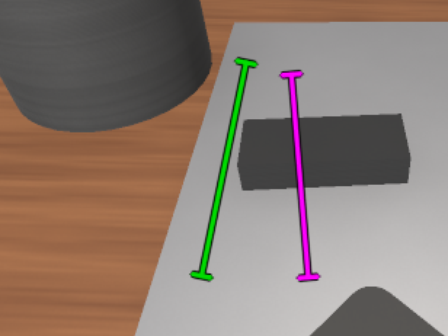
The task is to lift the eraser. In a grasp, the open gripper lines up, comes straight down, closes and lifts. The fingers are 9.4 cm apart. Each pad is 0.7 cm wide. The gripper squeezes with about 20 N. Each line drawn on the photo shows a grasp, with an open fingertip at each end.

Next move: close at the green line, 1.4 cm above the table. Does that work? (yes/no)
no
